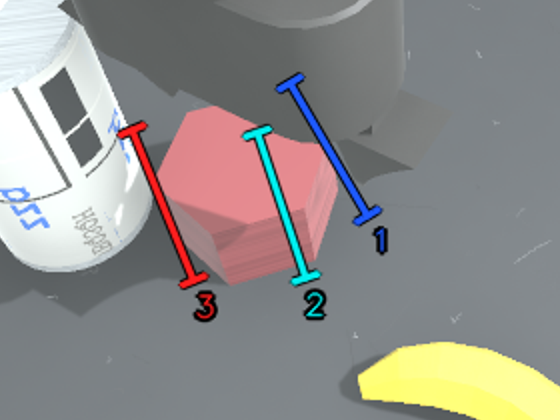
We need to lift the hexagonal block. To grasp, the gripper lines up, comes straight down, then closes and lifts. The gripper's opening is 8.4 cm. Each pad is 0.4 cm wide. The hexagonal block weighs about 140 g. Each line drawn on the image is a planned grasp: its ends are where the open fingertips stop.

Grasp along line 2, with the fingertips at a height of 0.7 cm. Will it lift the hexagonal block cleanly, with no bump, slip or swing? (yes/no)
yes
